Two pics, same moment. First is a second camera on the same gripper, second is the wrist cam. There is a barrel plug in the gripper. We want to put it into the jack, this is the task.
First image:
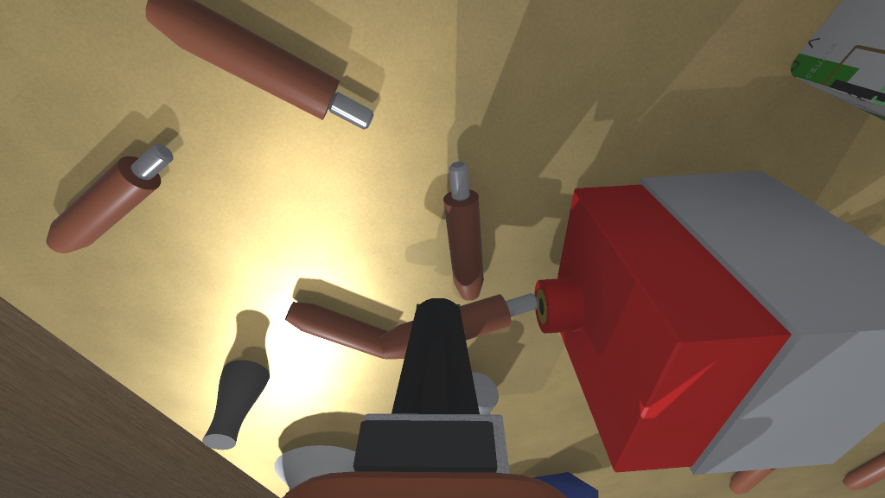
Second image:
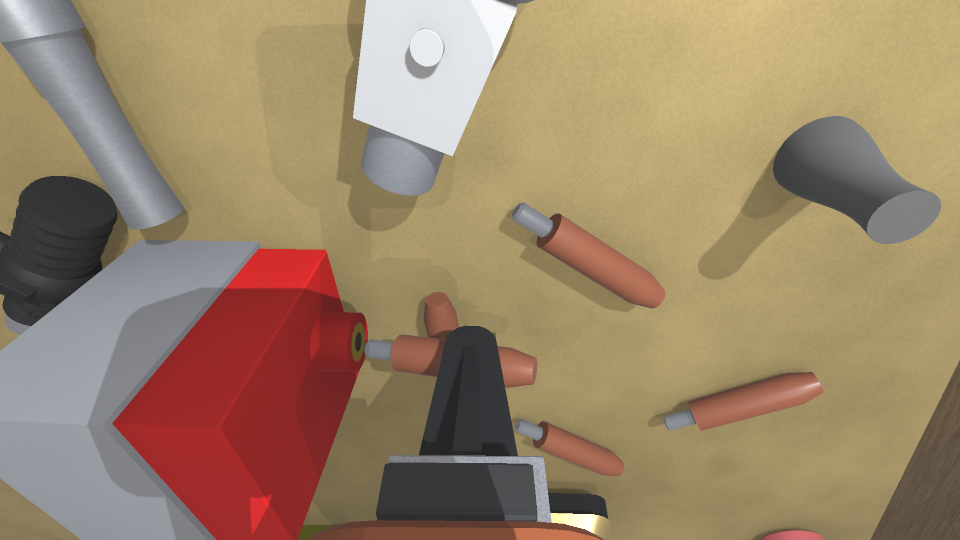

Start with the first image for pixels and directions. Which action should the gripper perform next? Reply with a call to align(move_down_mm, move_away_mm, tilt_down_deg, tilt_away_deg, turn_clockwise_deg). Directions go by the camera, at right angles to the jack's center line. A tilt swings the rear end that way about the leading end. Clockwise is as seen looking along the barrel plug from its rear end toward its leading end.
align(2.1, 1.9, -13, 4, 0)
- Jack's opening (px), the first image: (541, 306)
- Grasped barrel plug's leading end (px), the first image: (535, 300)
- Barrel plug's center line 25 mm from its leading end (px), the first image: (463, 322)
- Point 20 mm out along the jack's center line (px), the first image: (481, 310)
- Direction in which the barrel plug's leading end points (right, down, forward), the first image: [0.95, -0.27, 0.14]
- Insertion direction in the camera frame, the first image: [1.00, -0.06, 0.03]
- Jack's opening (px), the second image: (358, 341)
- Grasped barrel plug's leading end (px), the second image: (367, 348)
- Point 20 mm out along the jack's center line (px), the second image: (423, 344)
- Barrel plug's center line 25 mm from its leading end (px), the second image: (443, 358)
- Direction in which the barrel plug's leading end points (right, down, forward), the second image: [-0.95, -0.07, 0.31]
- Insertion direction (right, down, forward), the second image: [-1.00, -0.02, 0.08]
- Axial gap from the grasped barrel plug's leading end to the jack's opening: 2.2 mm
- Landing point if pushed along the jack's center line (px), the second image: (360, 347)
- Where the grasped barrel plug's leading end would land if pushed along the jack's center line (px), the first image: (542, 300)
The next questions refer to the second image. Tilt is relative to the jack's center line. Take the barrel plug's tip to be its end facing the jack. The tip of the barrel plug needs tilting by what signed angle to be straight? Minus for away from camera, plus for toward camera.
+13°
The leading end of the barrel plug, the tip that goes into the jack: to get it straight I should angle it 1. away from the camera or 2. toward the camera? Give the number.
2
